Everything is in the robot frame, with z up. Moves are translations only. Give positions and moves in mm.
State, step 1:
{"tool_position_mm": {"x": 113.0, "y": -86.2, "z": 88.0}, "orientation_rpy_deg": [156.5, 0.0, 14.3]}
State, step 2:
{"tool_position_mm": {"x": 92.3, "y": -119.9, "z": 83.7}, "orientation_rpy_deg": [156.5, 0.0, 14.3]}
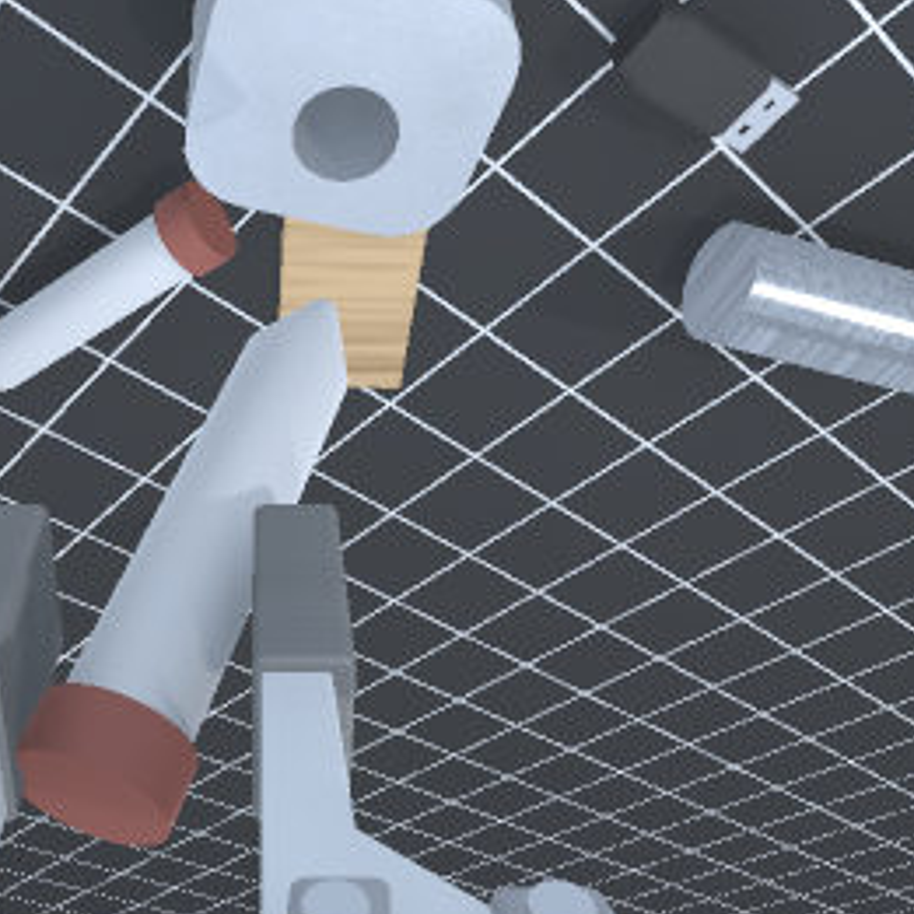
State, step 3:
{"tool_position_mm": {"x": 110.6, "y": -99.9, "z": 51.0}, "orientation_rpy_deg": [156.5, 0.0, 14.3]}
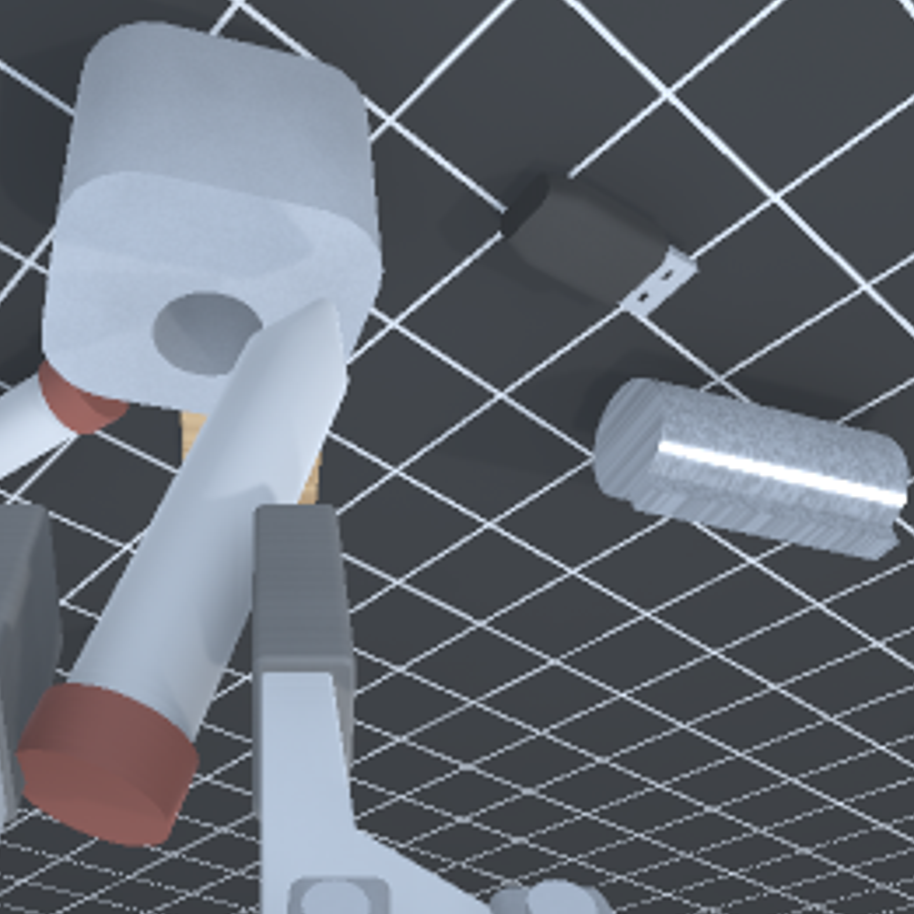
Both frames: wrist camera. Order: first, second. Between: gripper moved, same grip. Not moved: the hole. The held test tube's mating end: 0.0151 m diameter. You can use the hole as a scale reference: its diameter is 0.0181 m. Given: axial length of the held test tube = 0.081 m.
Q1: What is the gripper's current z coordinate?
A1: 51.0
